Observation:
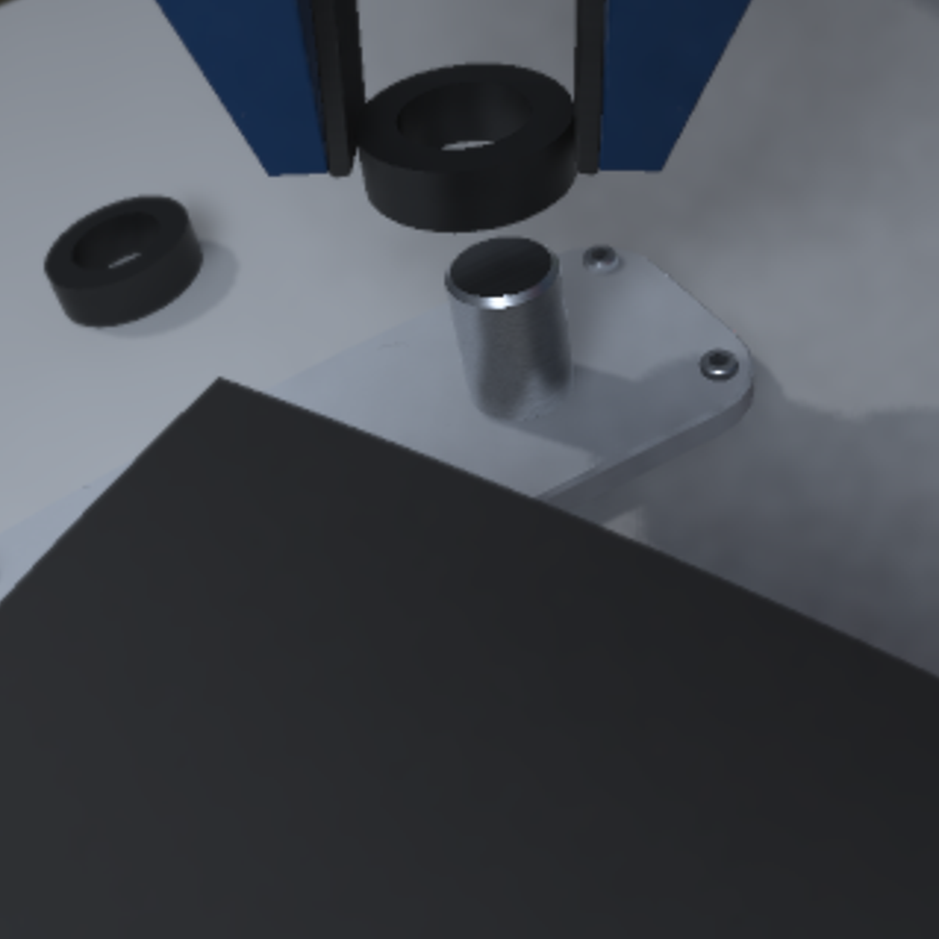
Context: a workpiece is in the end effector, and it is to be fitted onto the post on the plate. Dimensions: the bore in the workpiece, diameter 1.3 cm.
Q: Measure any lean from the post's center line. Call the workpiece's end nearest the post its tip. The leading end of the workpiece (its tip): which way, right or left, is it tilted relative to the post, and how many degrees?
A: Left, 2.7°
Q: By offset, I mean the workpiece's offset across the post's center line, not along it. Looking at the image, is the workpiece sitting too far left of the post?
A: Yes
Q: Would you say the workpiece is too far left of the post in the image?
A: Yes
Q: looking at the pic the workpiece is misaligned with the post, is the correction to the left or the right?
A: to the right
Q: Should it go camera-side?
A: Yes.
